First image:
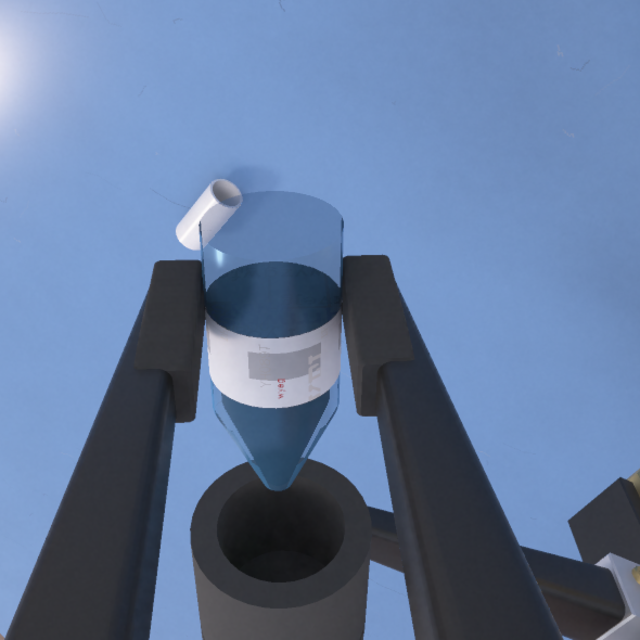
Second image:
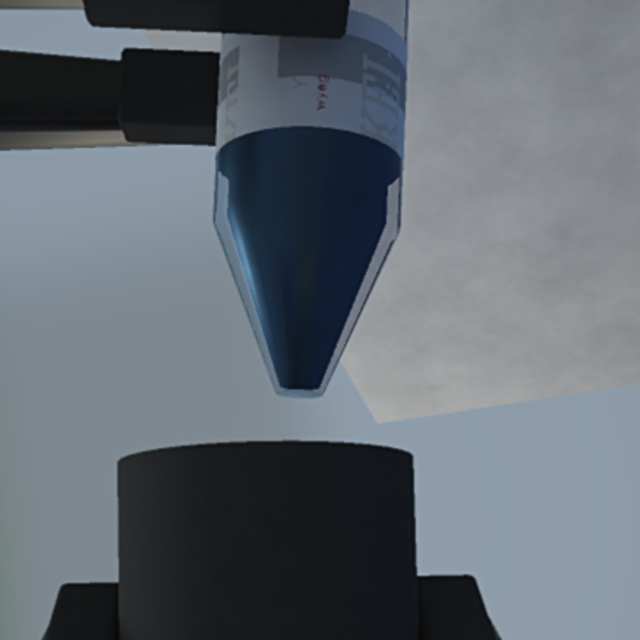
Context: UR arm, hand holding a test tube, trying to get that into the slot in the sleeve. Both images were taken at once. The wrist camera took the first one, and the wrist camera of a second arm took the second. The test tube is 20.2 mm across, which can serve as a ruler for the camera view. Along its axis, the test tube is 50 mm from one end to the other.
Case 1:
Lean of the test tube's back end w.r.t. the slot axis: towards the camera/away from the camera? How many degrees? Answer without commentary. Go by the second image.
0°
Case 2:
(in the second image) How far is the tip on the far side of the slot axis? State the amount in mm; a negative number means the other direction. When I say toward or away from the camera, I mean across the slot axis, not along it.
0
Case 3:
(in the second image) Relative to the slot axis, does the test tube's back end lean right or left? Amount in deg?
right, 4°
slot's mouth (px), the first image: (281, 525)
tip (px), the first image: (278, 479)
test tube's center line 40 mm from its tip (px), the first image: (272, 280)
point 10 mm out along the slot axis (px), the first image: (280, 486)
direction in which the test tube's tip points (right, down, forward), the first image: [0.00, 0.86, 0.51]
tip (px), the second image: (299, 394)
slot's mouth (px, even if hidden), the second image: (265, 461)
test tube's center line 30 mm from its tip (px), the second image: (311, 119)
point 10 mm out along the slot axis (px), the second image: (263, 367)
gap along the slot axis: 7 mm
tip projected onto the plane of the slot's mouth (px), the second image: (300, 461)
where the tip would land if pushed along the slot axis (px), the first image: (278, 507)
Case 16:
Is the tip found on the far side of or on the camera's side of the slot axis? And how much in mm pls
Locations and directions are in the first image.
far side, 4 mm
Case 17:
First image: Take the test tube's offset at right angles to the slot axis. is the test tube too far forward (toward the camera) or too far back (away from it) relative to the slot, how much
too far back, 4 mm
